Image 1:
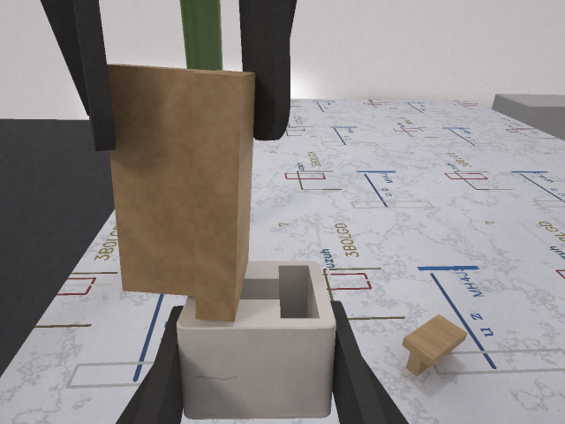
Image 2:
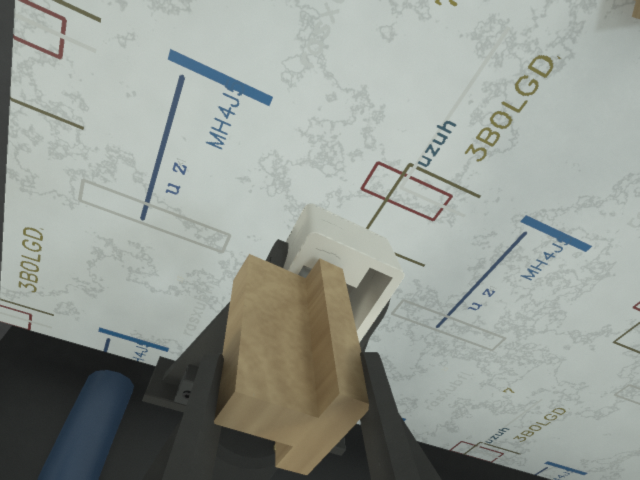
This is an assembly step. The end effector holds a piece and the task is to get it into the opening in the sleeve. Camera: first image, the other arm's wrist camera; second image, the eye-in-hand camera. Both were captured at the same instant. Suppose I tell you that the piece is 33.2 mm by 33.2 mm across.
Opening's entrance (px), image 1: [258, 288]
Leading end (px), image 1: [186, 283]
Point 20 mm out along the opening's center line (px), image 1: [258, 227]
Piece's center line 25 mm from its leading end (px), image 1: [185, 204]
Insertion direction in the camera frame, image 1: [-0.01, 0.96, 0.29]
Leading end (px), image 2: [281, 284]
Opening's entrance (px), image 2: [334, 295]
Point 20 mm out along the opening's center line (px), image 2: [339, 326]
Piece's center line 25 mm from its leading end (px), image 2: [282, 330]
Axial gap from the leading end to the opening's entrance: 3.2 mm
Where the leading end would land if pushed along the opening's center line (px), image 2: [281, 279]
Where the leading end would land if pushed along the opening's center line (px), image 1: [187, 292]
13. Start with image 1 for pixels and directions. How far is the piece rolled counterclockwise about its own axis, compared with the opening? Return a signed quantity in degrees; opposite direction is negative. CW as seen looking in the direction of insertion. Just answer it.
-2.7
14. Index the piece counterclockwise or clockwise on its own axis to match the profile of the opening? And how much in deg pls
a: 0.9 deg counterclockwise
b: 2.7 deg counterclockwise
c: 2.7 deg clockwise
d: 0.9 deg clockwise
b
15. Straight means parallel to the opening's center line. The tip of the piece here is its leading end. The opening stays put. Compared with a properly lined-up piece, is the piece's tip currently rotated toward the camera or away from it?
The tip is rotated 4.9° away from the camera.
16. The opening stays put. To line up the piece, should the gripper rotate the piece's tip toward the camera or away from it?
Rotate the tip 4.9° toward the camera.
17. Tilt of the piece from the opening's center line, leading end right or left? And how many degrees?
2.7 deg left
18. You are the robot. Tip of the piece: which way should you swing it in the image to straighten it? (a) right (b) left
a
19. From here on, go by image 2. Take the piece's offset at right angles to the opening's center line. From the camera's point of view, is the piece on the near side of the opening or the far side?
The near side.
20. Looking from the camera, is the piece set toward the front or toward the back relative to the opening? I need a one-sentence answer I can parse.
It is set toward the front.
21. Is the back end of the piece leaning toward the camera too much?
No
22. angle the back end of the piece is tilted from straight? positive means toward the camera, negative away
-5.6°
